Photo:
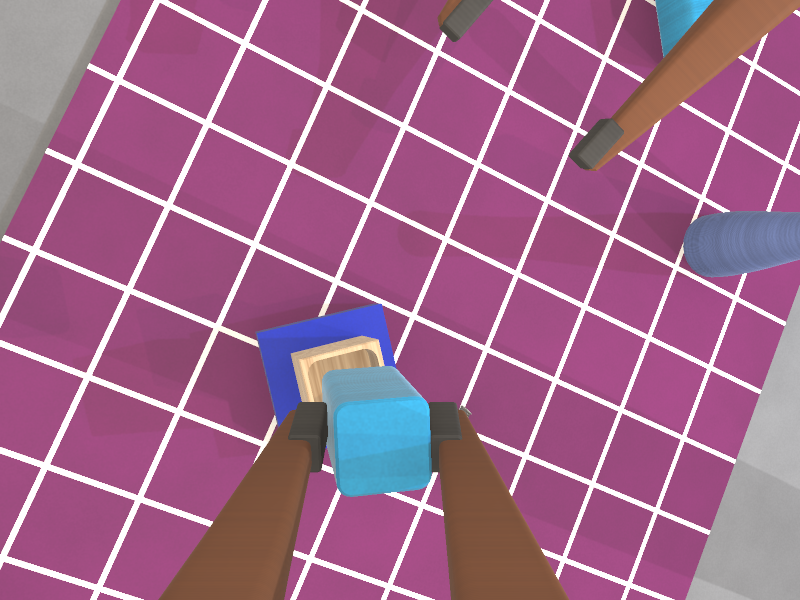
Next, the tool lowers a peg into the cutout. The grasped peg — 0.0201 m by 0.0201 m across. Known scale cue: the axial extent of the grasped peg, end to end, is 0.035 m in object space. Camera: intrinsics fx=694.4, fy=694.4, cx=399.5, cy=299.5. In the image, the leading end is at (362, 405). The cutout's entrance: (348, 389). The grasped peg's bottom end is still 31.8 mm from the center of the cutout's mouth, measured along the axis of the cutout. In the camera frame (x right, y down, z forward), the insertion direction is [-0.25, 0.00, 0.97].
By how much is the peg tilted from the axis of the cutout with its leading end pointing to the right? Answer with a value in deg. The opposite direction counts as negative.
4
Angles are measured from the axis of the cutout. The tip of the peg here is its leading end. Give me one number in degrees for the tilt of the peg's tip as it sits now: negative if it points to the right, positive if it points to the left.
-4°
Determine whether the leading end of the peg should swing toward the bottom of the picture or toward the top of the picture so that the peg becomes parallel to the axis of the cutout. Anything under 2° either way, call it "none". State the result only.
down
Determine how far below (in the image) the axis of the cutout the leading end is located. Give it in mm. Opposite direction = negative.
0.3
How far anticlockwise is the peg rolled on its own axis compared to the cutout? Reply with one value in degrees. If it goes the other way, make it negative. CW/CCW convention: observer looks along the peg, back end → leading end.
-10
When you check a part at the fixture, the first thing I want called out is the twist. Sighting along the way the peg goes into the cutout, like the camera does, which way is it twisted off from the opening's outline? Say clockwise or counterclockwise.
clockwise
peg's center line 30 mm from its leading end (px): (379, 439)
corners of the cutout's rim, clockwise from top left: (305, 363), (374, 346), (390, 414), (321, 434)
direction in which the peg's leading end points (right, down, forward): [-0.18, -0.09, 0.98]
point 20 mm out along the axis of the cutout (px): (361, 398)
